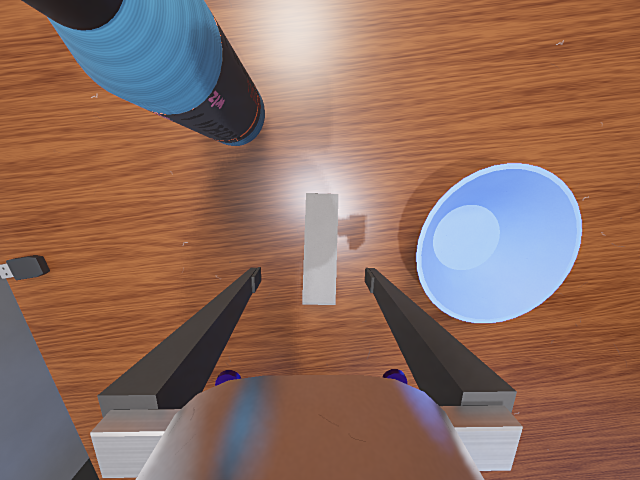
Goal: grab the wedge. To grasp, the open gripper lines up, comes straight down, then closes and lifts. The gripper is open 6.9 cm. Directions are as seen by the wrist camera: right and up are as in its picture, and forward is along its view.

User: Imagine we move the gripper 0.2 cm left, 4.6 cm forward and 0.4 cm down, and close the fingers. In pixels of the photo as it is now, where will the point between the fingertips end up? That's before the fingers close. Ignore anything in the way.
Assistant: (312, 270)

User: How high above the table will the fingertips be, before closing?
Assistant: 1.1 cm

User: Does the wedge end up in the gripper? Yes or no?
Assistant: Yes

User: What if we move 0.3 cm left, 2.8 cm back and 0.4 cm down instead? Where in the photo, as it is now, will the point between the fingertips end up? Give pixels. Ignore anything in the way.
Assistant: (306, 288)

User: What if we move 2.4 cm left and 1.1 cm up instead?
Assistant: (277, 257)
